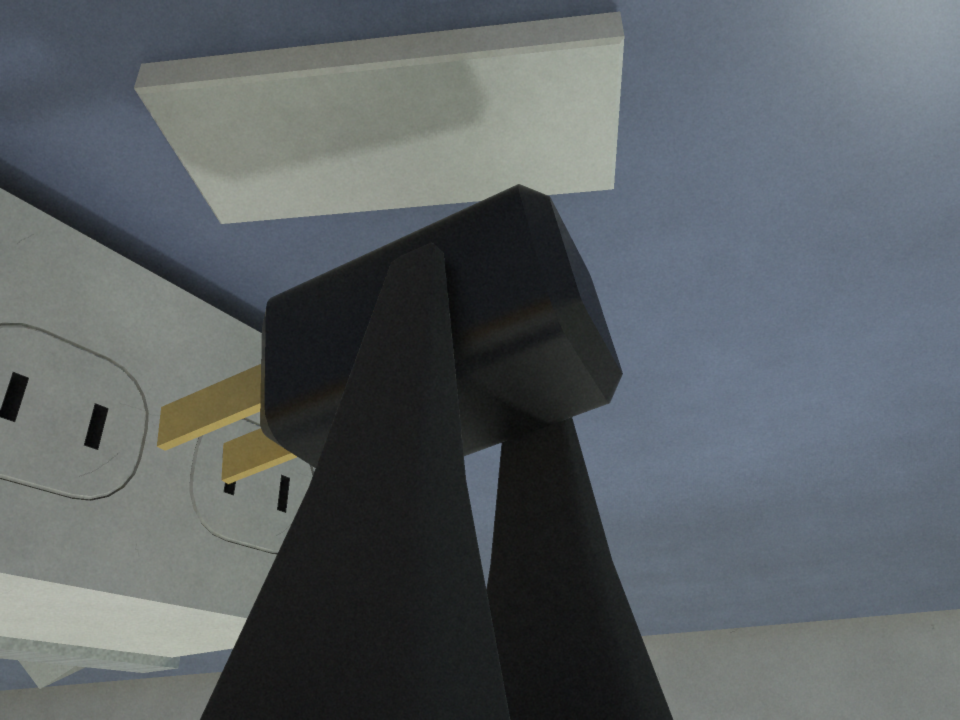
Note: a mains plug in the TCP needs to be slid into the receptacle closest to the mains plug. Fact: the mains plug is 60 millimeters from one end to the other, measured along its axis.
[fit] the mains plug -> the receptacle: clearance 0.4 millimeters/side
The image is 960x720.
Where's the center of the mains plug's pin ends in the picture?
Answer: (193, 447)
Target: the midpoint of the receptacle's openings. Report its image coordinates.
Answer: (56, 412)
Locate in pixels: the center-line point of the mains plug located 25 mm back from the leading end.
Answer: (342, 386)
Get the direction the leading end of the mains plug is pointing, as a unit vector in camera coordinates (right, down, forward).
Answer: [-0.90, 0.36, 0.25]
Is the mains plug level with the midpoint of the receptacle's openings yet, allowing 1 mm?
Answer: No
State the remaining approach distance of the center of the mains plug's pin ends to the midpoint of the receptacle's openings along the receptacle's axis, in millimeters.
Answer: 19.4 mm
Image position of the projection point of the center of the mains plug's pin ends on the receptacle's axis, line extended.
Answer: (136, 376)
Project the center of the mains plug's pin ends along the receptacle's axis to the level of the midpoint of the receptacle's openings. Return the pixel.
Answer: (112, 476)
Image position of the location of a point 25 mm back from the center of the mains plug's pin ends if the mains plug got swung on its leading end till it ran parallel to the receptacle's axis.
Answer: (321, 402)
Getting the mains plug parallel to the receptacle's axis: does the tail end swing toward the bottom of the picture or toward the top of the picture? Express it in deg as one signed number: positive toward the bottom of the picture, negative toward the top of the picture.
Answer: 1.5
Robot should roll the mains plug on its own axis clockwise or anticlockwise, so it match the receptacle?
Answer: anticlockwise
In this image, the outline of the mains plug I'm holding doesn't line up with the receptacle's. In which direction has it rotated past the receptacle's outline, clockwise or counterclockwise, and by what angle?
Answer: Clockwise, 1.9°.
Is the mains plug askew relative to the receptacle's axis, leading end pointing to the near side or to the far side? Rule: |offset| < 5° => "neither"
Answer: Near side
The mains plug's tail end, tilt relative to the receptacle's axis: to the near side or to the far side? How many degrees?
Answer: Far side, 13.7°
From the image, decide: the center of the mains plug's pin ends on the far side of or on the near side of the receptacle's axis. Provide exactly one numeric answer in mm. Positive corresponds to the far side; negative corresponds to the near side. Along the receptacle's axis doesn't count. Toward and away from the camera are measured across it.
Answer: 4.0
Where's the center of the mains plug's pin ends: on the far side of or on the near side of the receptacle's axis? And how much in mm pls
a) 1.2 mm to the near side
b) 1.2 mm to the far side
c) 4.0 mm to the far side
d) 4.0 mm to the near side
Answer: c
